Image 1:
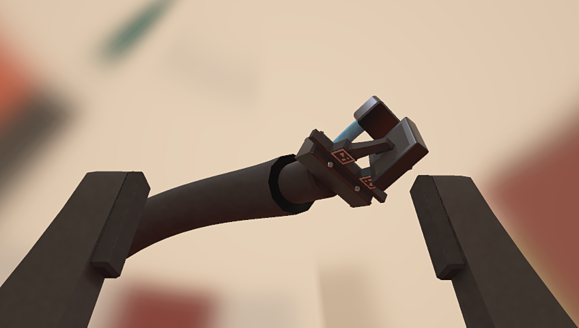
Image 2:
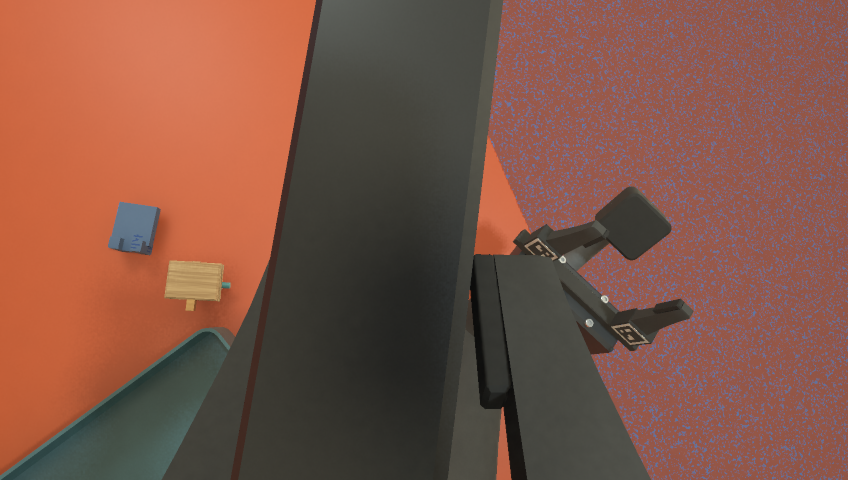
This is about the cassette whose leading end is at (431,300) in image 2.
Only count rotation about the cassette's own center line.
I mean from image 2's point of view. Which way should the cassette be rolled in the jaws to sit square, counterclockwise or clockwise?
Counterclockwise

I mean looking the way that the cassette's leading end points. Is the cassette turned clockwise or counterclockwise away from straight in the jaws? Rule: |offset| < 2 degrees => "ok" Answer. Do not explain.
Clockwise
